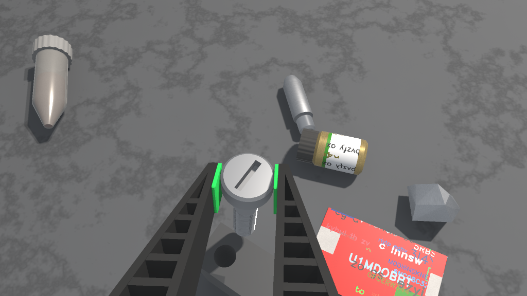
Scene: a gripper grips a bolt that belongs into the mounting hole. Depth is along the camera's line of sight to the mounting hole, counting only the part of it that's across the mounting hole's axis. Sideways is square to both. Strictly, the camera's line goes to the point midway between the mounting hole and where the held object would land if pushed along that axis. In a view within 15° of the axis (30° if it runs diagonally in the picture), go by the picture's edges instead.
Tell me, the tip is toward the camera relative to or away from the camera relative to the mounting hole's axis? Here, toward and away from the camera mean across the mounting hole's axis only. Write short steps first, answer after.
Tip at (244,226), mounting hole at (224,256)
Gap along the axis ≈ 12.1 mm
Pushed straight in, it lands at (245,233)
Its miss has a component of 13.0 px away from the camera
Scale that way ≈ 1.72 px/mm
Offset = 13.0 / 1.72 = 7.6 mm
Answer: Away
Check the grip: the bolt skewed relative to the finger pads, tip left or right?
Left
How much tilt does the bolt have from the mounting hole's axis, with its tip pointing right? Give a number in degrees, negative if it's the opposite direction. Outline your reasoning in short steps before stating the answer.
Tip at (244,226)
50 mm back along its center line: (247,187)
If it were straight, that would be at (234,190)
The difference has a component of 13.0 px right
At about 2.29 px/mm, that's 13.0 / 2.29 = 5.7 mm
Its rear end leans asin(5.7 / 50) = 7° that way, so its tip points left
Answer: -7
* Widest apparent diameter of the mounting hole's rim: 23 px
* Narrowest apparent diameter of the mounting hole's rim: 22 px
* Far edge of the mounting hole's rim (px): (221,245)
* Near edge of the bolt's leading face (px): (247,236)
